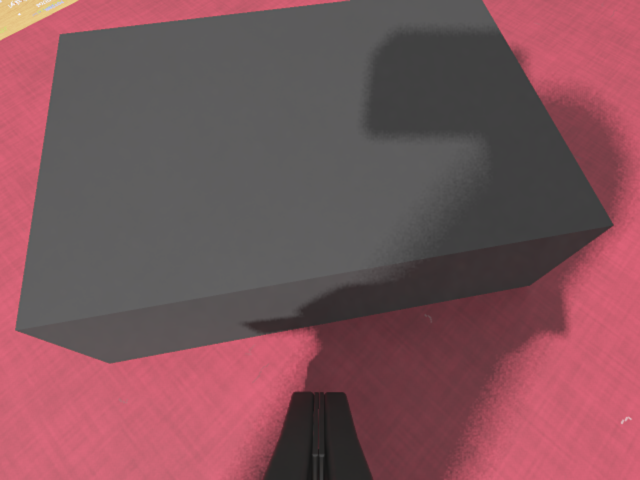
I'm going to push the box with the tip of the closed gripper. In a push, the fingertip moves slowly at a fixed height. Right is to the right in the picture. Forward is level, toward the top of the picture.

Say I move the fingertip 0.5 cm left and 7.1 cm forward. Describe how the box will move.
It slides along with almost no turn.

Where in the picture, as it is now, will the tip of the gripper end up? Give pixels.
(309, 252)

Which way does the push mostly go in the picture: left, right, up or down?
up

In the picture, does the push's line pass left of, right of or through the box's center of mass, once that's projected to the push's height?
Through it
